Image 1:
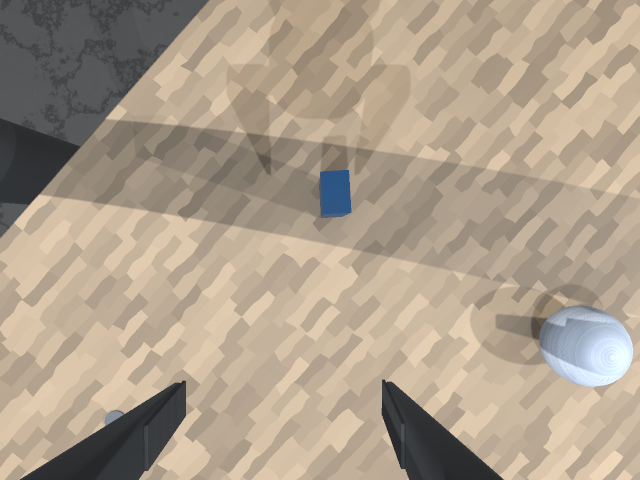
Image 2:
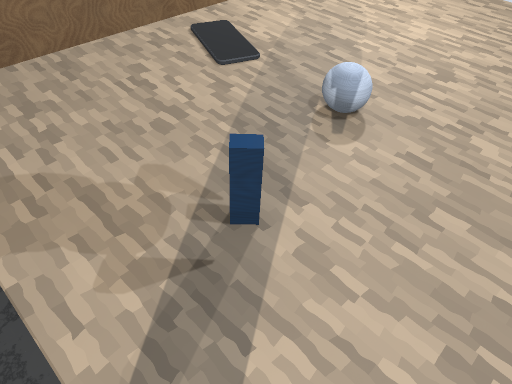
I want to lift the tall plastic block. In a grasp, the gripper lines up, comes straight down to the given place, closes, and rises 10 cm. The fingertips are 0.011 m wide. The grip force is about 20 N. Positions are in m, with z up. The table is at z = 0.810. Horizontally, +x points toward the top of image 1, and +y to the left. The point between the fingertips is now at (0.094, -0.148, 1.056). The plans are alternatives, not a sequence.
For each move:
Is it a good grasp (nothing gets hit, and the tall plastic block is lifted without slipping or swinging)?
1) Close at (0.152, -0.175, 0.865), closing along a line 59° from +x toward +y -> No.
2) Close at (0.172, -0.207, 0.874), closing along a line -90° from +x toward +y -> No.
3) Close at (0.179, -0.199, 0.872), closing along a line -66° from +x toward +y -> No.
